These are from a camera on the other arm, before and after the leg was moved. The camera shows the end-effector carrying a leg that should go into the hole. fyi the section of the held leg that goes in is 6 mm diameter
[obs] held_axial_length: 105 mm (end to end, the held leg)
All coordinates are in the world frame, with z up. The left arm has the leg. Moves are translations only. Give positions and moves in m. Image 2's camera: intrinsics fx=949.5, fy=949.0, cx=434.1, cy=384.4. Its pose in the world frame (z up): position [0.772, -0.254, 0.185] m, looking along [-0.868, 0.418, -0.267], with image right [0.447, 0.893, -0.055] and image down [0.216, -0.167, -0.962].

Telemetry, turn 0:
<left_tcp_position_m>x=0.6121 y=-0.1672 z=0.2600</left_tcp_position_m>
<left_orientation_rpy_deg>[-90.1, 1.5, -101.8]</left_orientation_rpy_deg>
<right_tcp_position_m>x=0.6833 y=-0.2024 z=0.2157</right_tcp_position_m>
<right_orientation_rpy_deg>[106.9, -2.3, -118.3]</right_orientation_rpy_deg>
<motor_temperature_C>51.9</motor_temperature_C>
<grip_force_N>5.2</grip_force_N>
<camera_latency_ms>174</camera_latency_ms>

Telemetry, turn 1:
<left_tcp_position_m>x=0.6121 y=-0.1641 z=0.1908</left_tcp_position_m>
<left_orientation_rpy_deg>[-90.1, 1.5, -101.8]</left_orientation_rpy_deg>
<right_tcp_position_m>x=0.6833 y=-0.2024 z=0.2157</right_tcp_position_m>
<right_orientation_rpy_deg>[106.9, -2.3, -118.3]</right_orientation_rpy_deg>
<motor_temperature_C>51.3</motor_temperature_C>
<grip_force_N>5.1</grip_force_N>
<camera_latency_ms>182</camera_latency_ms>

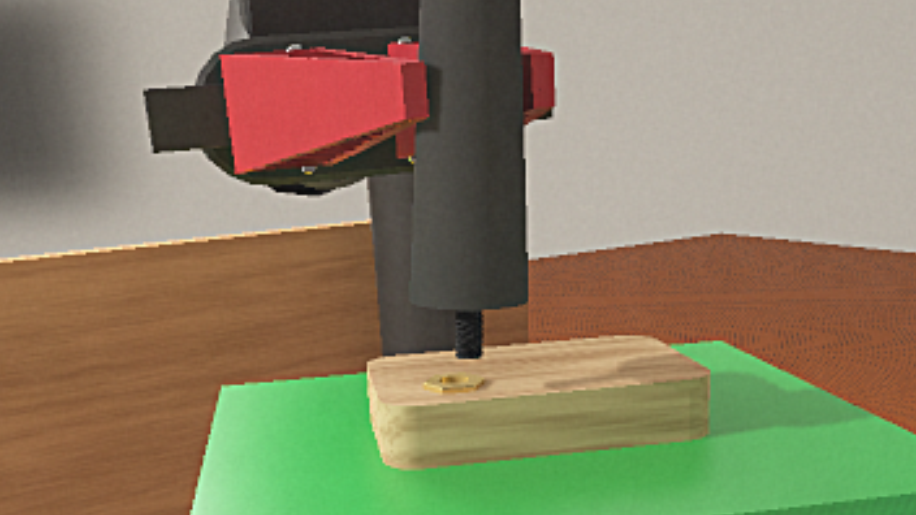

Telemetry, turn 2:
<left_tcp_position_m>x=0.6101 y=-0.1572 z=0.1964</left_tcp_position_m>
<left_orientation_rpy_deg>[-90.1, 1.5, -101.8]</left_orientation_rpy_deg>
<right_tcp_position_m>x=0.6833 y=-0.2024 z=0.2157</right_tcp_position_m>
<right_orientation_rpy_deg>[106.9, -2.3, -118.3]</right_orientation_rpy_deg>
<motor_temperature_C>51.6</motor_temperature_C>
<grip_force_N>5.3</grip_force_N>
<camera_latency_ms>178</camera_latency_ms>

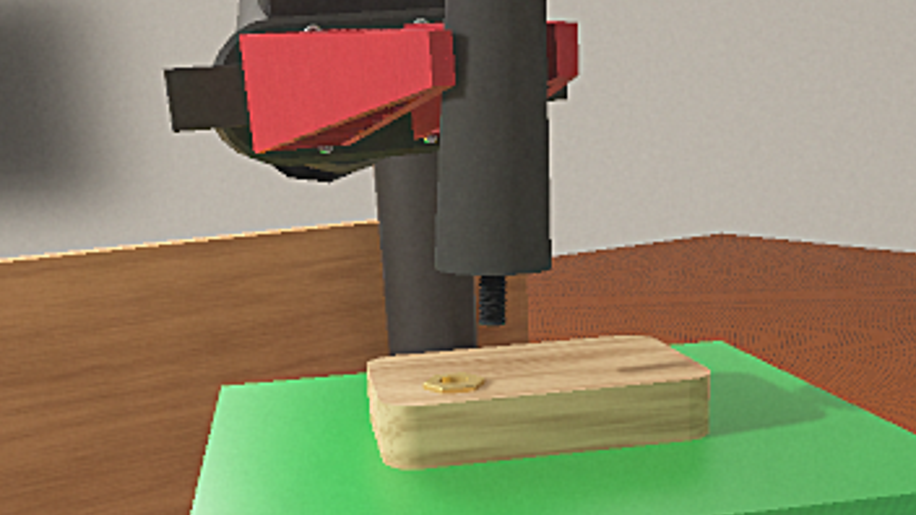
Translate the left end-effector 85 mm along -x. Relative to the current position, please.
x=-0.0850 y=0.0000 z=0.0000
